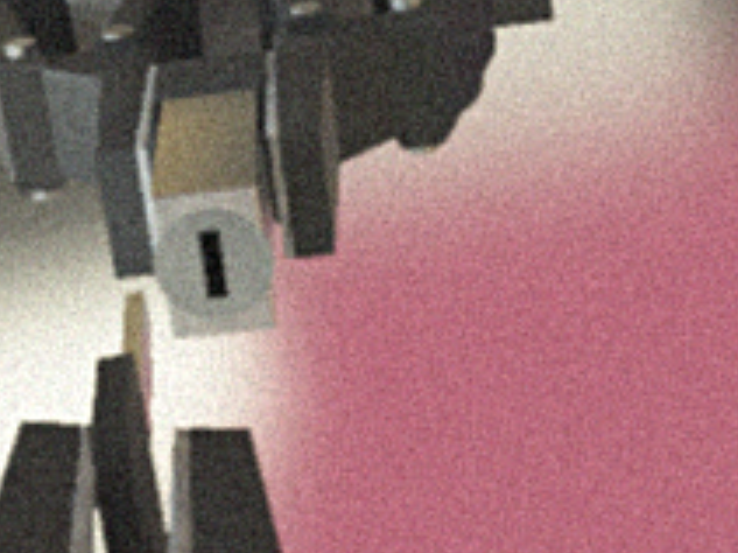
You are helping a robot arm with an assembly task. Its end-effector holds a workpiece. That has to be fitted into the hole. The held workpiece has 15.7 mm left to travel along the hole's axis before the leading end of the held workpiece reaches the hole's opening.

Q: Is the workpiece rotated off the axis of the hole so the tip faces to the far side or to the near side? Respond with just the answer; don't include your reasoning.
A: far side

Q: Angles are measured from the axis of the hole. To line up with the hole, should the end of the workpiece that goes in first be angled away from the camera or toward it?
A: toward

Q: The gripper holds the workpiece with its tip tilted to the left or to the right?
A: The tip is tilted to the left.

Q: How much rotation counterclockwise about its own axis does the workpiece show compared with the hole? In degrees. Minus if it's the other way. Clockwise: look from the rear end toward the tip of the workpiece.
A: +1

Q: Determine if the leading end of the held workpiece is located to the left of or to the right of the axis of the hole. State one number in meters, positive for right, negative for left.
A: -0.008

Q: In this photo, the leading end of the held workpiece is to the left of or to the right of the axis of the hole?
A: left
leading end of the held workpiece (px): (140, 317)
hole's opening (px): (213, 264)
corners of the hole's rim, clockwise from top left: (196, 230), (219, 228), (229, 297), (207, 300)
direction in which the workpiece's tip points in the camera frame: [0.00, -0.21, 0.98]
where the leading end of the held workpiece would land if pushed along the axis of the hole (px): (149, 258)
